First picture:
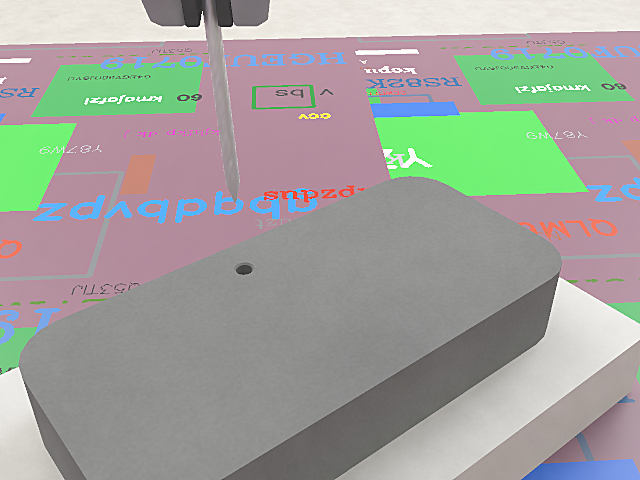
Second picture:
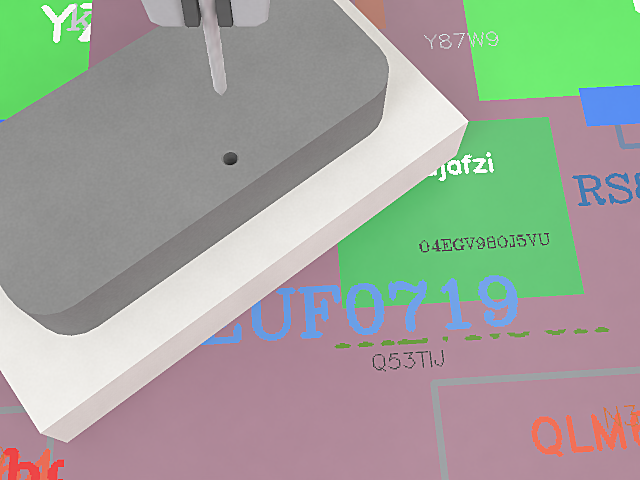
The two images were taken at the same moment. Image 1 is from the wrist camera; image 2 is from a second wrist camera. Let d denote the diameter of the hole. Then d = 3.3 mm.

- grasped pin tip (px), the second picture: (221, 94)
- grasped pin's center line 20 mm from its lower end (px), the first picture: (221, 93)

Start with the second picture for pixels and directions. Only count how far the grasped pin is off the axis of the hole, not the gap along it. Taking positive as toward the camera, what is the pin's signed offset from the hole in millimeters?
-4.6 mm

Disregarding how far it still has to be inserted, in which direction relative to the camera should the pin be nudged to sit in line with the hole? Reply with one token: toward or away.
toward
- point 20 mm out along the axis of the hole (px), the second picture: (218, 111)
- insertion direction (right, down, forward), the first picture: [0.00, 0.82, 0.57]

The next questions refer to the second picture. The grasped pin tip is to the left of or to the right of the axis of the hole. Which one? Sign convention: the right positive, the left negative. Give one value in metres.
0.0013

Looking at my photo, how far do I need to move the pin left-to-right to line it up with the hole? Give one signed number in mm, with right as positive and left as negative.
-1.3 mm
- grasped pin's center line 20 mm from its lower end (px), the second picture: (214, 50)
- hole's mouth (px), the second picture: (230, 157)
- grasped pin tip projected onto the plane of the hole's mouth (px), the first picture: (241, 283)
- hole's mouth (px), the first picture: (244, 268)

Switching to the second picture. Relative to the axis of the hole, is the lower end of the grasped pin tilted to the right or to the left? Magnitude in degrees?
1° left
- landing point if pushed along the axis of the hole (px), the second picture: (231, 139)

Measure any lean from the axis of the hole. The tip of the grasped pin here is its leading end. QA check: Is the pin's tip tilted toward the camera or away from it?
The tip is tilted 10° away from the camera.

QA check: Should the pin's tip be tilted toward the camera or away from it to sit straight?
The tip should be tilted 10° toward the camera.
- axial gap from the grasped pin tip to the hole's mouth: 0.0186 m
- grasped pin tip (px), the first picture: (235, 202)
